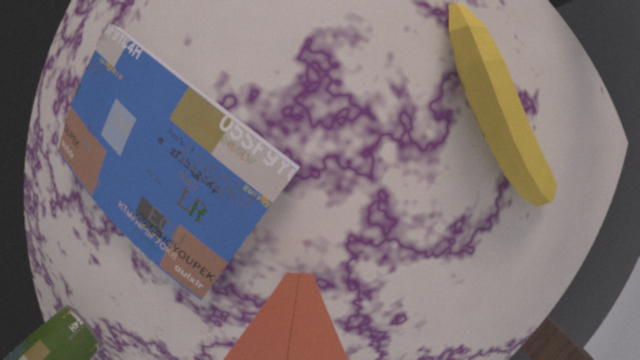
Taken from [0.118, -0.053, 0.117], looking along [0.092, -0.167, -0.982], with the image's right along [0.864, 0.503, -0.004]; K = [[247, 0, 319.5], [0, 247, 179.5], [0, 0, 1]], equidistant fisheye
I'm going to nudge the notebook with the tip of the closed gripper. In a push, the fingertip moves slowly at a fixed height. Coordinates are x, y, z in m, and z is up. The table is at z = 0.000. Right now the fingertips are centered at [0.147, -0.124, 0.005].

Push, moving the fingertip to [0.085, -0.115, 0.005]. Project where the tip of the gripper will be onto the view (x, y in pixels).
[203, 209]

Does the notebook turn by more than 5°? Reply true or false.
false
